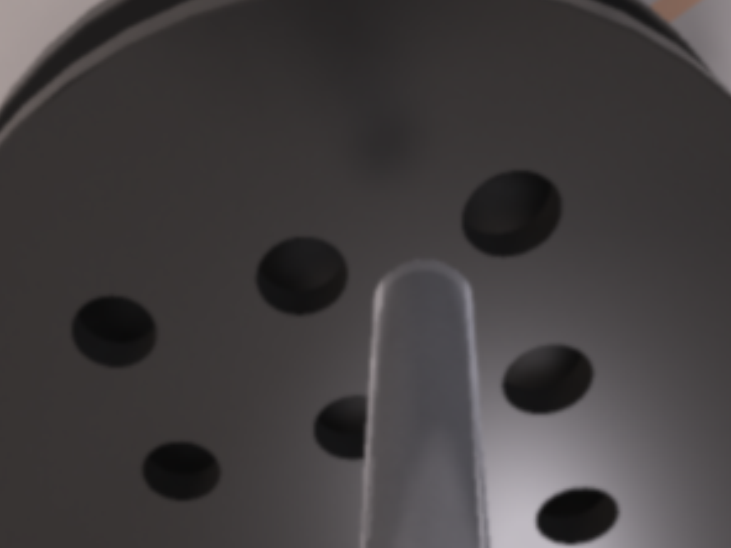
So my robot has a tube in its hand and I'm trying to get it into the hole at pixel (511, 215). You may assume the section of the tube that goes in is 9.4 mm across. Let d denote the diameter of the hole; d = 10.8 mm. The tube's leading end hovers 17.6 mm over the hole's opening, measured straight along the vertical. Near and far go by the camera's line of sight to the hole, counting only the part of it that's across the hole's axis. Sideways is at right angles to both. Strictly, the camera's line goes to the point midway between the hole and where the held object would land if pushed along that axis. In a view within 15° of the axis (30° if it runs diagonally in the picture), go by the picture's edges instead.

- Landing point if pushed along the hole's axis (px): [402, 214]
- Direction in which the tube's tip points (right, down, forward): [0.21, -0.61, 0.77]
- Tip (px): [422, 297]
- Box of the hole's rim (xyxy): [461, 170, 562, 257]

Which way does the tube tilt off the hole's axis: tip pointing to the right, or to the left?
Right

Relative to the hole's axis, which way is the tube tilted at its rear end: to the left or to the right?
Left
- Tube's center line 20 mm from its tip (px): [423, 416]
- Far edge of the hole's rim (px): [522, 254]

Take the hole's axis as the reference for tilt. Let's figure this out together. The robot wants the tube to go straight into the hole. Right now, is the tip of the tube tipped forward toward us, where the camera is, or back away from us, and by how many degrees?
Back away from us, 3 degrees.

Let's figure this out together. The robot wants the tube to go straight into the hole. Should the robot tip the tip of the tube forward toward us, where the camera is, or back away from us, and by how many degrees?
Forward toward us, 3 degrees.
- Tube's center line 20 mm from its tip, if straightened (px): [451, 420]
